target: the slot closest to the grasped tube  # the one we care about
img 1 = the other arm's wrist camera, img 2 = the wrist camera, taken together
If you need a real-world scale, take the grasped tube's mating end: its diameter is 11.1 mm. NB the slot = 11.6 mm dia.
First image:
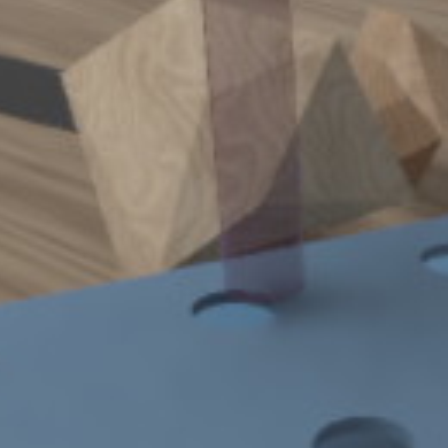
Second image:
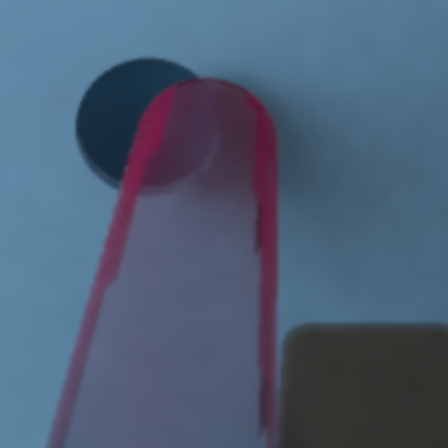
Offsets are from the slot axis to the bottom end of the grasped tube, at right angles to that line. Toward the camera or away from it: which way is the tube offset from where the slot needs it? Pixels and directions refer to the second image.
Away
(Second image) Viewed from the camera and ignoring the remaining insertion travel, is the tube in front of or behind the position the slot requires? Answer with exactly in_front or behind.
behind
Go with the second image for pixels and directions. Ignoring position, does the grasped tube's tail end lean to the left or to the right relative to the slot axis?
left
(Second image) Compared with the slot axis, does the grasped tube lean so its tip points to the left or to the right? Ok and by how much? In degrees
right, 5 degrees
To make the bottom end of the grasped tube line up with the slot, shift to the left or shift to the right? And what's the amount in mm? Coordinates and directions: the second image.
left, 4.5 mm
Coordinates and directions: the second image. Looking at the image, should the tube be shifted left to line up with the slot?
Yes
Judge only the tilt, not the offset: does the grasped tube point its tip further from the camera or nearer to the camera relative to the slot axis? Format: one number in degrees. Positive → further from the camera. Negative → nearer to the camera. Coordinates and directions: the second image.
1
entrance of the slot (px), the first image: [234, 308]
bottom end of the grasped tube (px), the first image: [265, 287]
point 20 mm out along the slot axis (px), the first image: [236, 172]
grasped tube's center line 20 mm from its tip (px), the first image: [256, 154]
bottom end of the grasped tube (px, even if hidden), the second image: [207, 142]
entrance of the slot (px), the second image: [148, 128]
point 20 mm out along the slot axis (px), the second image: [150, 228]
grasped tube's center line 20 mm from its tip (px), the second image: [192, 245]
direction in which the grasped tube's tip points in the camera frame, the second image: [0.09, -0.38, 0.92]
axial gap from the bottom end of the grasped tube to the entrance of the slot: 2.2 mm
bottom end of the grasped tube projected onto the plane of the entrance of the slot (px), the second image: [205, 132]
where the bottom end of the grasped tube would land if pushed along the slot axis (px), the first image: [265, 302]
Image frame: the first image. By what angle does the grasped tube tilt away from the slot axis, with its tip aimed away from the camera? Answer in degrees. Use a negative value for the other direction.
2
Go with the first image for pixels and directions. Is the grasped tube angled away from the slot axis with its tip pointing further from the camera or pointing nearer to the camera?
further
